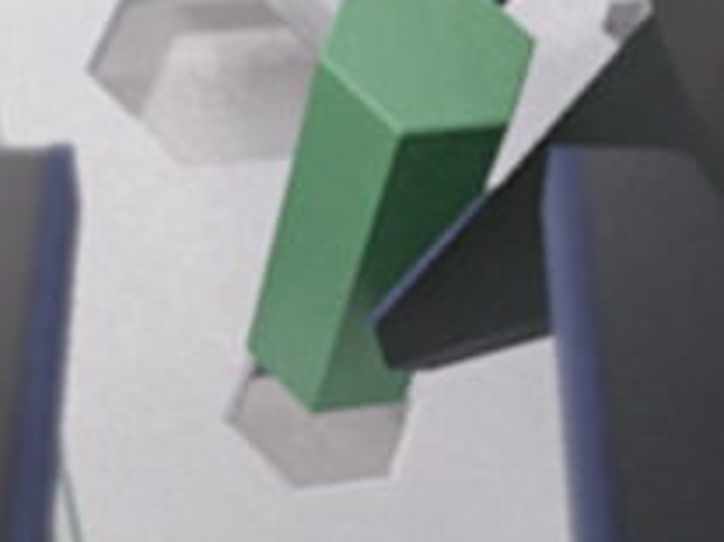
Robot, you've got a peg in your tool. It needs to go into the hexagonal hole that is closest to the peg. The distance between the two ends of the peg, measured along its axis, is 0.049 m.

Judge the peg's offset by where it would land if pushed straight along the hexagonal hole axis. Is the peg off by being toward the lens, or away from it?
Away from the lens, 2.0 mm.

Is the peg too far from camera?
Yes

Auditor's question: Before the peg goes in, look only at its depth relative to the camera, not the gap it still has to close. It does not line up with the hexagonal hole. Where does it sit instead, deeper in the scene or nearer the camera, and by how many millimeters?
Deeper in the scene, 2.0 mm

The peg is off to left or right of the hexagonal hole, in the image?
Left

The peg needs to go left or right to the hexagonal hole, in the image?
Right

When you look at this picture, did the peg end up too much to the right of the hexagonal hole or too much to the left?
left
